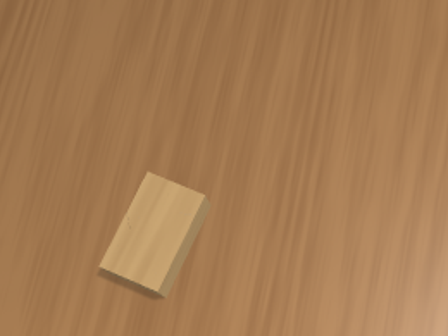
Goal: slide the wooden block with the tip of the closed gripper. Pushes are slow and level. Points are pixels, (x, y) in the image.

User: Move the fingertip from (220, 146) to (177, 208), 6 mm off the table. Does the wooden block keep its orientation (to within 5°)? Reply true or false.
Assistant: true
